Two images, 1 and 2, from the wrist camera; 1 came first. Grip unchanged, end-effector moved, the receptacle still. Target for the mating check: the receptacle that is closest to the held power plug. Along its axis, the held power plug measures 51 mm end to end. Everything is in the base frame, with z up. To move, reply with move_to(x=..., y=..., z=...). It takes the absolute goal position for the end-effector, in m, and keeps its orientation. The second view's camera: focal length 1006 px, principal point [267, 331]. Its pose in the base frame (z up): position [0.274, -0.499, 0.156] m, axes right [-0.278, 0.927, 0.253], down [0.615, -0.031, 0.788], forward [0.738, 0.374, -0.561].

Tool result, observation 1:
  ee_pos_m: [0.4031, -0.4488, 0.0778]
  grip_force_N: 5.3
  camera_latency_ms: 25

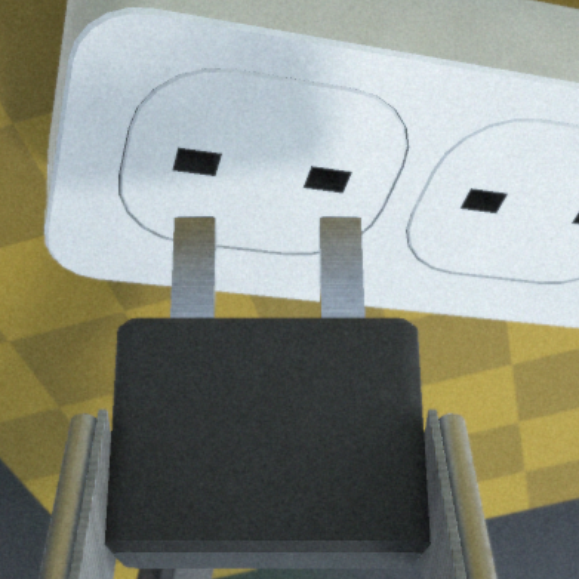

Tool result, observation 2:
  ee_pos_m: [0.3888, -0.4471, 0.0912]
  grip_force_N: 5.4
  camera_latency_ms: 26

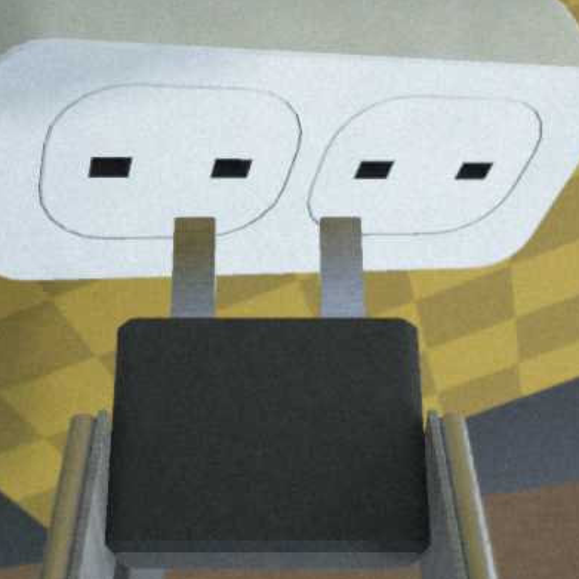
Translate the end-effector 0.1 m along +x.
move_to(x=0.4888, y=-0.4471, z=0.0912)
